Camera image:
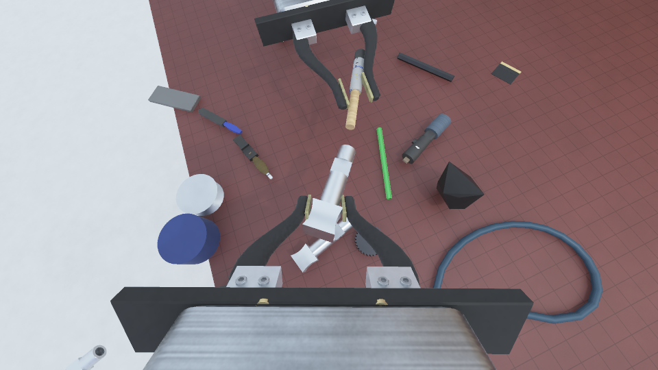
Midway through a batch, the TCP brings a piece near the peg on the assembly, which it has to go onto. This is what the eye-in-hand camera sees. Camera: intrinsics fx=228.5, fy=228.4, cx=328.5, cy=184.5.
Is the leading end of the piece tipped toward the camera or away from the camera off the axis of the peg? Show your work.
If it were straight, the piece would be seen about 62° from end-on
It's seen about 51° from end-on
Its tail end leans 62 - 51 = 11° toward the camera, so its leading end points away from the camera
So: away
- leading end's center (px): [347, 150]
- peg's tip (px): [350, 127]
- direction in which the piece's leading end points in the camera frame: [0.30, -0.81, 0.50]
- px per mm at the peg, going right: 1.3
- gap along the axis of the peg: 21.0 mm
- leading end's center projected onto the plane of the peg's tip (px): [351, 126]
